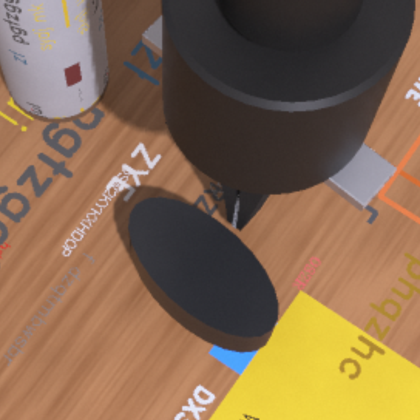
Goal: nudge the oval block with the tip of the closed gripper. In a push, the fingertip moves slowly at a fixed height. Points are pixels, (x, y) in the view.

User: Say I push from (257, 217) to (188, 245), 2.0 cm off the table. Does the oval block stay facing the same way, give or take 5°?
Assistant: No
